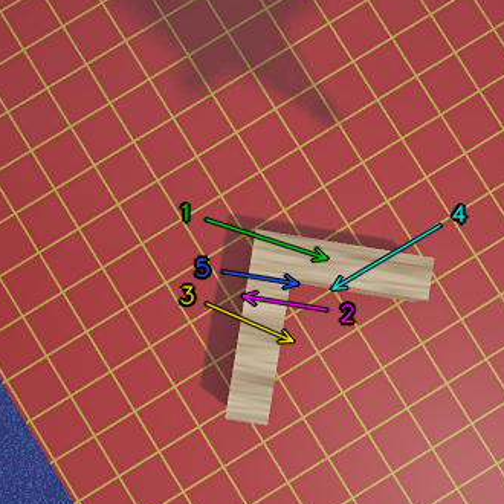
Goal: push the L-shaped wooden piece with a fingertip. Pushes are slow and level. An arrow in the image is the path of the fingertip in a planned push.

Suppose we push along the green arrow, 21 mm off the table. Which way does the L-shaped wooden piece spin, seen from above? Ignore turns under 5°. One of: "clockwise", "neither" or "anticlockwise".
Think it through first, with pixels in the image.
The push goes from (206, 219) to (326, 258).
In the image, it goes mostly right.
The center of mass is at (302, 302).
The push's line passes above the center of mass.
Pushing right, above the center of mass, turns it clockwise.
Answer: clockwise
